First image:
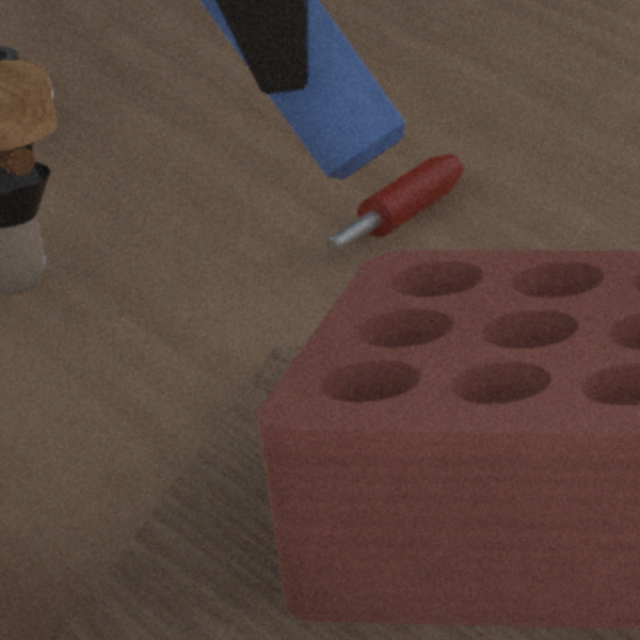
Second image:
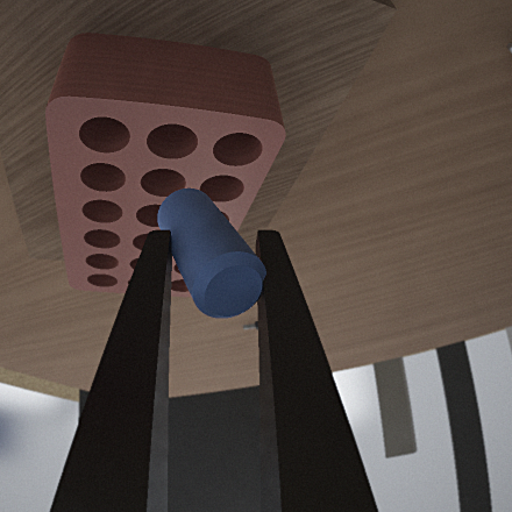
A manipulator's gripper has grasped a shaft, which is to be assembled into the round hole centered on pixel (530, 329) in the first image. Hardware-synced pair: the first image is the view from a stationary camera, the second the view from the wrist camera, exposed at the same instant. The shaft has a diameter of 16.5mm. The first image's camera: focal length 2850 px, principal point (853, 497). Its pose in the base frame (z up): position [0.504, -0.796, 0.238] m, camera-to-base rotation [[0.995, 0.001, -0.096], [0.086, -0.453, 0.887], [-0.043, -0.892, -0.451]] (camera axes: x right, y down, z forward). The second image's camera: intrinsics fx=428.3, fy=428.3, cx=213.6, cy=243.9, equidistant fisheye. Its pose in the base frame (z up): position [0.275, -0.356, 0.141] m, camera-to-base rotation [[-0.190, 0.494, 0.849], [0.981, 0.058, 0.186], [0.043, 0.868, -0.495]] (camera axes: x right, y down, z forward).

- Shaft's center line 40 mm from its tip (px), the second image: (232, 289)
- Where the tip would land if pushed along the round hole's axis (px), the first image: (393, 319)
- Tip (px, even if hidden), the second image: (184, 213)
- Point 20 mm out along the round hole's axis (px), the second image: (161, 229)
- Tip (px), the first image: (372, 159)
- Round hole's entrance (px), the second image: (163, 183)
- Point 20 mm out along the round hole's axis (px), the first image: (519, 221)
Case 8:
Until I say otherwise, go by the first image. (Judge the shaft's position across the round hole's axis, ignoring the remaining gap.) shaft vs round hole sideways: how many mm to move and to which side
24 mm, right
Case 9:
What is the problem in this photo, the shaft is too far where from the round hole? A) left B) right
A
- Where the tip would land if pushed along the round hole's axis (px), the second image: (184, 136)
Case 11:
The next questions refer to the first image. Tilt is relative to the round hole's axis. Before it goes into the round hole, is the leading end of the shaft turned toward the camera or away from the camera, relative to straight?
toward
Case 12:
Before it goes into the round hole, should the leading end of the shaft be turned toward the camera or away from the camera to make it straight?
away
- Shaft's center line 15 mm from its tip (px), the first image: (320, 86)
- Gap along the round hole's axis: 30 mm
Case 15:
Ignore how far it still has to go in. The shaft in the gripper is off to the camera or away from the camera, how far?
Away from the camera, 11 mm.
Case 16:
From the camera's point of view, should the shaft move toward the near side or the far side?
Toward the near side.
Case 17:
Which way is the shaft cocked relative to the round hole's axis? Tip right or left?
Right
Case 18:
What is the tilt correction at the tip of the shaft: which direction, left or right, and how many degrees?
Left, 29°
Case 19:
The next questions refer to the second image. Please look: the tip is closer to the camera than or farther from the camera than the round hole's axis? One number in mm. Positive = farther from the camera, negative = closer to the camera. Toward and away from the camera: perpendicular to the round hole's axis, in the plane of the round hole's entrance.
-25
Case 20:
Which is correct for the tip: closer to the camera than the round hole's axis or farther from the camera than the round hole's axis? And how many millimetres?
Closer, 25 mm
